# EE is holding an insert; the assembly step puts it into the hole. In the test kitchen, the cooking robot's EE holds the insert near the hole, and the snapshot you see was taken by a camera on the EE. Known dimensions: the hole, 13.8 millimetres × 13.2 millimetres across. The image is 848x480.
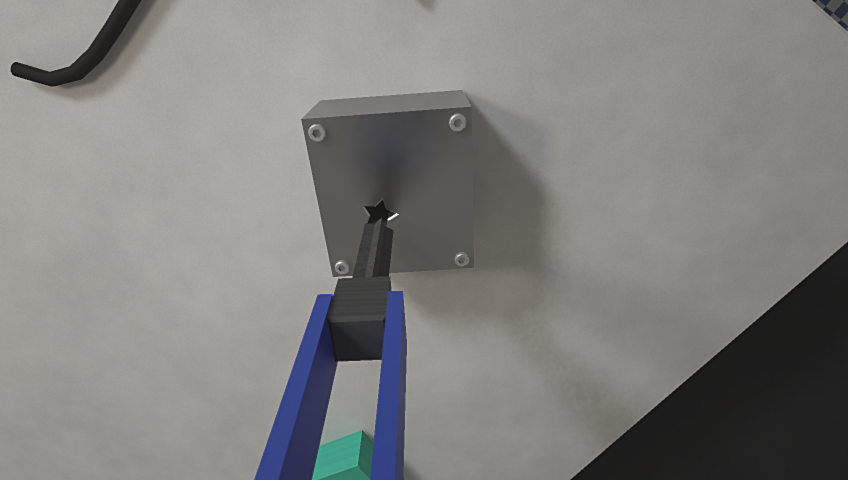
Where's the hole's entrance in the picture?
(379, 215)
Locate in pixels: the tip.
(378, 230)
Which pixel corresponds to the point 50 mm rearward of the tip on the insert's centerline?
(366, 301)
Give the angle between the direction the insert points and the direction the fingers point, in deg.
0 degrees
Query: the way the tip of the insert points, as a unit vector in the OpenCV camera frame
[-0.02, -0.47, 0.88]
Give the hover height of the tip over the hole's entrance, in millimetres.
7.5 mm
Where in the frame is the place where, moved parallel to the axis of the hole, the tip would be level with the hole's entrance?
(379, 222)
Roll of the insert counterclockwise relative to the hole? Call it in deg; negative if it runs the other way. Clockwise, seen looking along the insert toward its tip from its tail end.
-2
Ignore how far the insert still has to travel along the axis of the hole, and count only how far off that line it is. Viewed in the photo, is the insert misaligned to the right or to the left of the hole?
Right
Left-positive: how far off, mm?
-0.7 mm
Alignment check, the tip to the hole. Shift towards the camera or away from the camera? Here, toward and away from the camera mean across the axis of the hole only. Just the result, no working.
towards
